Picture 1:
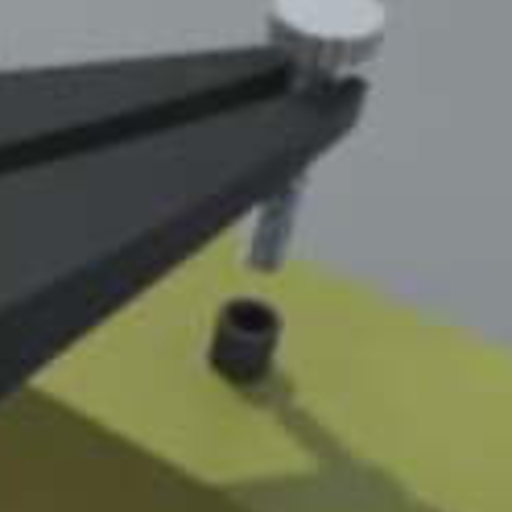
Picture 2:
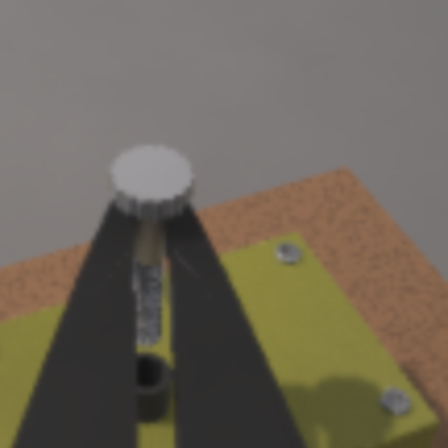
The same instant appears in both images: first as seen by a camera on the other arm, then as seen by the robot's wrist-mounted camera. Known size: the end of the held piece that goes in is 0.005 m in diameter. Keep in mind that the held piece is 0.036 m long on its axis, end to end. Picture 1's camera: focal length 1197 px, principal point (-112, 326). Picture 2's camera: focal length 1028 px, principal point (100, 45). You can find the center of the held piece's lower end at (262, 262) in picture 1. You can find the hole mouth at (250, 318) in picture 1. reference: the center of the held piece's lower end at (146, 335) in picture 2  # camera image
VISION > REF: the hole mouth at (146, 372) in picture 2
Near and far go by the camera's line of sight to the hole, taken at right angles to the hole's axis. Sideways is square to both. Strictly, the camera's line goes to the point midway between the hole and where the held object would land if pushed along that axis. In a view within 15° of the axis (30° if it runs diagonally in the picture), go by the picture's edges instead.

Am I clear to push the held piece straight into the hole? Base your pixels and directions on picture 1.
Yes. It's lined up and straight, so push it straight in.
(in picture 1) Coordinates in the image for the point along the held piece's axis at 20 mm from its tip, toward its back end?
(296, 134)
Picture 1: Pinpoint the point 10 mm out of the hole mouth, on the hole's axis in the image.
(264, 262)
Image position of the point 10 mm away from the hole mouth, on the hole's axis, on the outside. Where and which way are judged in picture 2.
(147, 334)
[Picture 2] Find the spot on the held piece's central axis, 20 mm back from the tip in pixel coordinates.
(149, 250)
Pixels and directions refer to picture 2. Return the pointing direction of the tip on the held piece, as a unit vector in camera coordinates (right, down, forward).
[0.00, 0.81, 0.59]
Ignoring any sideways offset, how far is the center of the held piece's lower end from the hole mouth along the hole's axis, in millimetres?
9.9 mm
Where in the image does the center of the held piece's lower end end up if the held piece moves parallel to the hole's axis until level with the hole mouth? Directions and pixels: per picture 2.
(144, 373)
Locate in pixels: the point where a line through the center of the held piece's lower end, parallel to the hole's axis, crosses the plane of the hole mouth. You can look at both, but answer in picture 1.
(247, 317)
